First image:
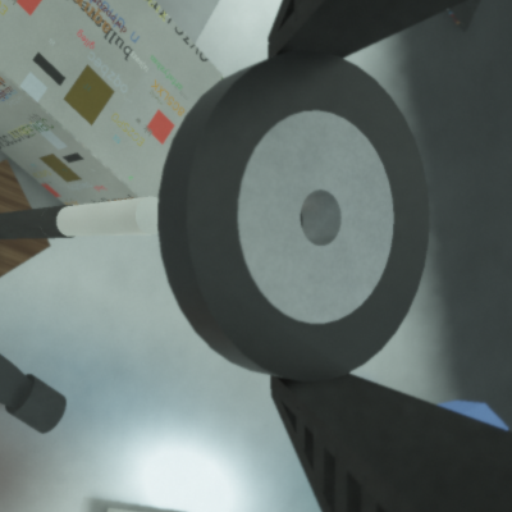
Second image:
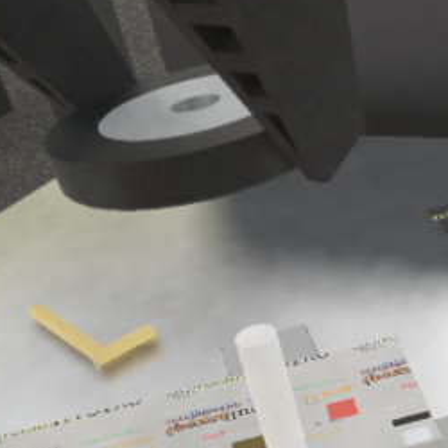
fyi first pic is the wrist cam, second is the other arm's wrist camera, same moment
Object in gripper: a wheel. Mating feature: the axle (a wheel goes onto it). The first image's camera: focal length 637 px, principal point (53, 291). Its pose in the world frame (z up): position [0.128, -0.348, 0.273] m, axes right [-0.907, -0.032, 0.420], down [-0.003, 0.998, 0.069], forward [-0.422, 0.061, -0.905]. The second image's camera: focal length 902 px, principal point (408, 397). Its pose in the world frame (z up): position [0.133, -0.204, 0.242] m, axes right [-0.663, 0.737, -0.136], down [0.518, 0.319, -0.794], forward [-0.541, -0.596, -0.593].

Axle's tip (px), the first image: (151, 215)
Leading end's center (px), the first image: (283, 221)
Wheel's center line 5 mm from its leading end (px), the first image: (303, 219)
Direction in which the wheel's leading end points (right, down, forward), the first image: [-0.42, -0.03, 0.91]
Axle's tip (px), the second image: (255, 335)
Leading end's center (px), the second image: (209, 148)
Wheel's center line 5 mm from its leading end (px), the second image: (201, 123)
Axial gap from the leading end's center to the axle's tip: 45.7 mm
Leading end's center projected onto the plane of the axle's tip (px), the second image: (262, 340)
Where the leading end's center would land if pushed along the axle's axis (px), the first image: (149, 227)
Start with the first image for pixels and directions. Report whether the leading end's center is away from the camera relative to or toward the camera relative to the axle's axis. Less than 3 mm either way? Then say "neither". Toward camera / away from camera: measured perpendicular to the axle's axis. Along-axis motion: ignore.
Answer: neither
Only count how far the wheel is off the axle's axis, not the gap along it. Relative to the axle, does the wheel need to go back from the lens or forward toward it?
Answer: Back from the lens, 0.7 mm.
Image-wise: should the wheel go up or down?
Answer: Up
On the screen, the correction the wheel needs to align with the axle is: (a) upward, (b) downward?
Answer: (a) upward
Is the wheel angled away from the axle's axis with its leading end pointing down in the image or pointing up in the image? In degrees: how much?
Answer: Down, 2.3°
